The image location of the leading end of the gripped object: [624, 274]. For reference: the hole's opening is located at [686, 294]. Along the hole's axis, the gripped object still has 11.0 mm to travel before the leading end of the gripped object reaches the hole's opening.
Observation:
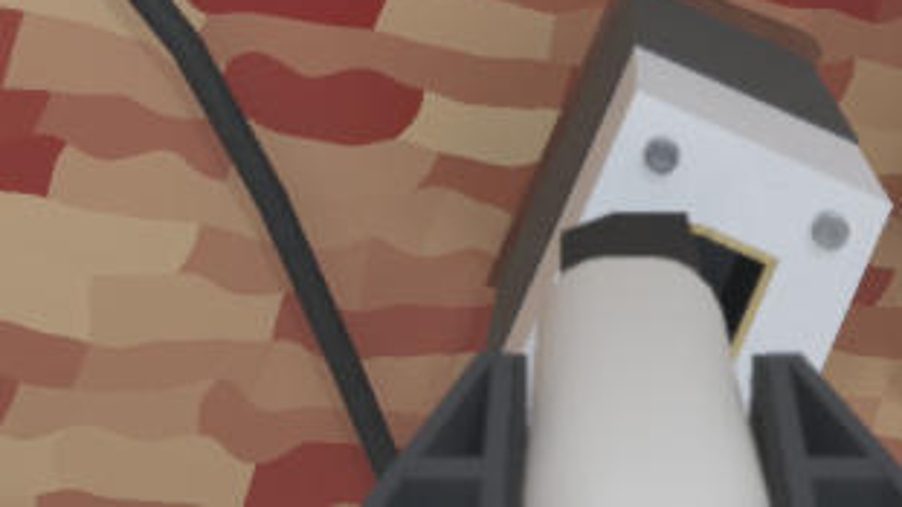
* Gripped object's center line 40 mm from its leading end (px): [641, 482]
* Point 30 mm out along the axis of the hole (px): [702, 424]
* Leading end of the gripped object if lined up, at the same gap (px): [691, 335]
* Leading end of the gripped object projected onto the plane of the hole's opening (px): [624, 237]
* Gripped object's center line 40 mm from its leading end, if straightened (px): [624, 475]

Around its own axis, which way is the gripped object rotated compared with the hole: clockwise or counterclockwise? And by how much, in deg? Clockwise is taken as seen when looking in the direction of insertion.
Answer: Counterclockwise, 24°

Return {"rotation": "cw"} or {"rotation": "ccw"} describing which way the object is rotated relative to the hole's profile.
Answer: {"rotation": "ccw"}

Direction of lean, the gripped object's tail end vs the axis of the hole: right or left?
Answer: Right

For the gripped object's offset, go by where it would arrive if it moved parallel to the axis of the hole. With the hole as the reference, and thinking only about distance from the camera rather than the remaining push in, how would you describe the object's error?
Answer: Closer to the camera than the target

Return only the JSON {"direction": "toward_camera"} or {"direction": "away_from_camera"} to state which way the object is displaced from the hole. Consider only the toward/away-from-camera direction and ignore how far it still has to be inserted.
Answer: {"direction": "toward_camera"}
